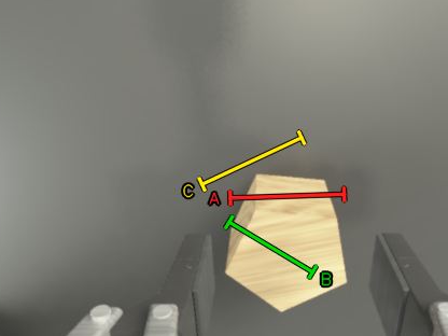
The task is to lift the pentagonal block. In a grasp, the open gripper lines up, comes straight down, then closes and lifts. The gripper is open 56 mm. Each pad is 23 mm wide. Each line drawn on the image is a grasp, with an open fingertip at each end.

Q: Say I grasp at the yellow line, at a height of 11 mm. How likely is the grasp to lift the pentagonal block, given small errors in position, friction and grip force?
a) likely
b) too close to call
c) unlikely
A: c
